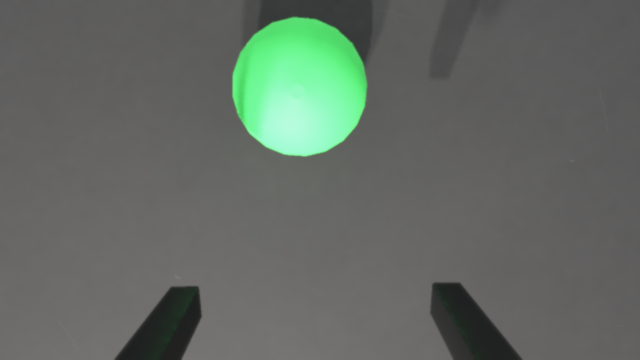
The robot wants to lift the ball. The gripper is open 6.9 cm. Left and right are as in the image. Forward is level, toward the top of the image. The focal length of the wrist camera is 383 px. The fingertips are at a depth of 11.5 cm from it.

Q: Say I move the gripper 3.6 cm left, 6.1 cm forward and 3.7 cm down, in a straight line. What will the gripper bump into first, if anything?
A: The ball

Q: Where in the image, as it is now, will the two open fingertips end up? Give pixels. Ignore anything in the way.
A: (114, 89) and (311, 88)

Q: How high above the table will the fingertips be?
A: 4.1 cm

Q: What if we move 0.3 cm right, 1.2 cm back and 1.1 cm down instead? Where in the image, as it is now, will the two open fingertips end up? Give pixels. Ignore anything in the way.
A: (221, 314) and (426, 311)
